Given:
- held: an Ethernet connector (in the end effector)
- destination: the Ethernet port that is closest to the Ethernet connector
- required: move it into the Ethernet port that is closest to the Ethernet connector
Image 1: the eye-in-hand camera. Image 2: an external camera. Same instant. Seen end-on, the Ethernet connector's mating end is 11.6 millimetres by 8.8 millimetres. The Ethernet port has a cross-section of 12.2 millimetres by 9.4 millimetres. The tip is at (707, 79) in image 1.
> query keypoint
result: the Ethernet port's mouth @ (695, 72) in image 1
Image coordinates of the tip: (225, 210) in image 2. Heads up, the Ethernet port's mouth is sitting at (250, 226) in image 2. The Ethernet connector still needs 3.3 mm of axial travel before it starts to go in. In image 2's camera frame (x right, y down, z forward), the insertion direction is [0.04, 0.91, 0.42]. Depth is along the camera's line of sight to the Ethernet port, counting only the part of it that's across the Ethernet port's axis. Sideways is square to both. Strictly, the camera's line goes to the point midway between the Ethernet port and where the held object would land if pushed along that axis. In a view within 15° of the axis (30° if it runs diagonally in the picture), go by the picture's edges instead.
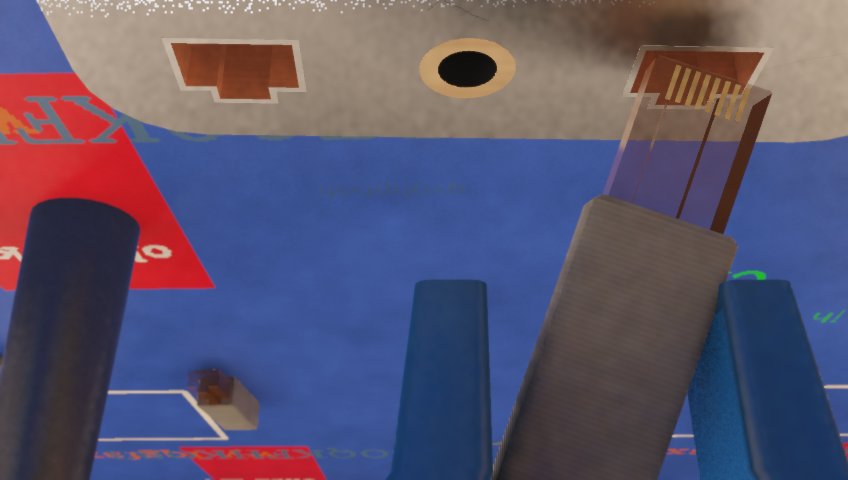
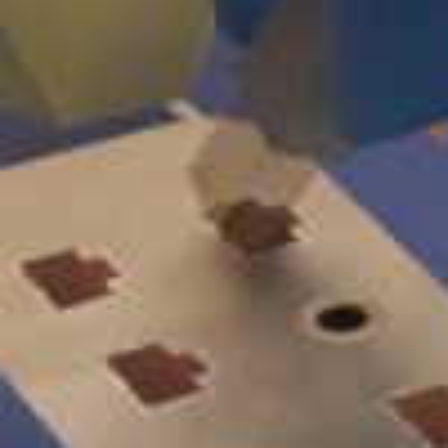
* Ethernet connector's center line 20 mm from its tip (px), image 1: (642, 266)
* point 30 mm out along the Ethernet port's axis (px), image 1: (740, 340)
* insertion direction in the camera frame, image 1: [0.00, -0.89, 0.45]
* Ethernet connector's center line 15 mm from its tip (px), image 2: (287, 117)
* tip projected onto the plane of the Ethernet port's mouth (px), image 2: (226, 234)
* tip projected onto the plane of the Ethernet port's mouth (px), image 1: (702, 53)

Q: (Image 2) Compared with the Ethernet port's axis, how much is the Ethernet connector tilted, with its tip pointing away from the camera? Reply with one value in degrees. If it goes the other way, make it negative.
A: +8

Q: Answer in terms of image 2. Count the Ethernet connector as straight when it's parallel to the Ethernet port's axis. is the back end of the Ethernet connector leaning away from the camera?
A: no

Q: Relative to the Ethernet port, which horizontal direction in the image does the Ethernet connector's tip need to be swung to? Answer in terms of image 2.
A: Right

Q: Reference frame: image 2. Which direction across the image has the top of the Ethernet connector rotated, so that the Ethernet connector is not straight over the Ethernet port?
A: Right

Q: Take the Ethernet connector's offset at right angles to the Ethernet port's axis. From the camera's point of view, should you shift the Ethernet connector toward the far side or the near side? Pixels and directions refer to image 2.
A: The far side

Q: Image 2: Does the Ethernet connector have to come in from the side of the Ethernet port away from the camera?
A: No

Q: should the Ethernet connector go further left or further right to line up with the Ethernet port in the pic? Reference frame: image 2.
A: further right

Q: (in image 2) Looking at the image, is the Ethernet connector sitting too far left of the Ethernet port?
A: Yes

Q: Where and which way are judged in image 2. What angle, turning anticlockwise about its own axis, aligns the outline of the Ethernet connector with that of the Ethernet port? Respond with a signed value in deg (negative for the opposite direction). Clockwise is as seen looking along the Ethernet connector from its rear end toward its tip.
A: -1

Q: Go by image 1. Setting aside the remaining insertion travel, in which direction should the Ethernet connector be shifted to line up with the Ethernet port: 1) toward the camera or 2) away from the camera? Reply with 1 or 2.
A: 2

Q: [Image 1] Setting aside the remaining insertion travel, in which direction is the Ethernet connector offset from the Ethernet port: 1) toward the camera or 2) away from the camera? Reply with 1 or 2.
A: 1

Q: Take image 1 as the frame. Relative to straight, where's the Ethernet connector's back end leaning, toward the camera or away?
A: It's leaning away from the camera.

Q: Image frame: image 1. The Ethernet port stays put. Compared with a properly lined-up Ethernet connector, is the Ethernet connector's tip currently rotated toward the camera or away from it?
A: The tip is rotated 18° toward the camera.
